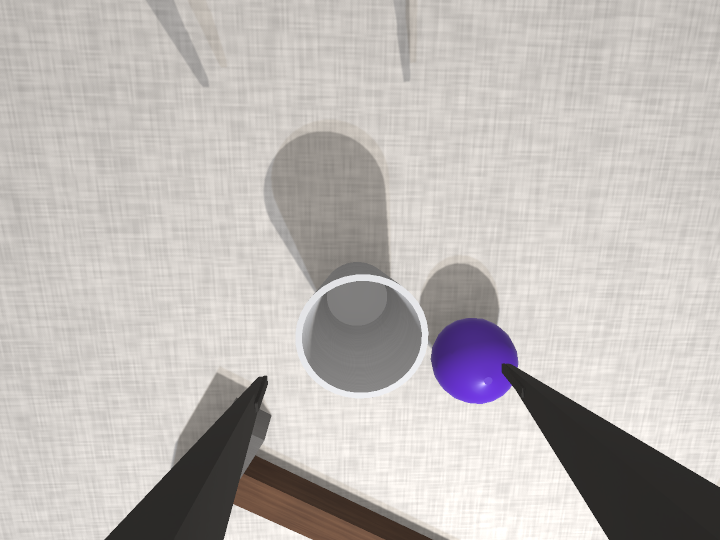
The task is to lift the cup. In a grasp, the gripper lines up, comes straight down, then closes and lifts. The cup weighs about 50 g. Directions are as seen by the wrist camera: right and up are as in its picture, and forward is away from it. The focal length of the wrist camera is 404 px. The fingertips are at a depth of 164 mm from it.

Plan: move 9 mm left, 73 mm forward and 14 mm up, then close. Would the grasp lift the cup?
Yes

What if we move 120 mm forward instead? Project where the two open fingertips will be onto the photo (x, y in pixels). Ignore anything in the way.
(306, 333) and (441, 326)

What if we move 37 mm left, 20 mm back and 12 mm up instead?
(149, 361) and (417, 348)

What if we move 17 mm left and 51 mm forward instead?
(257, 353) and (436, 344)

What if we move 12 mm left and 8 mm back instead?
(231, 385) and (477, 372)
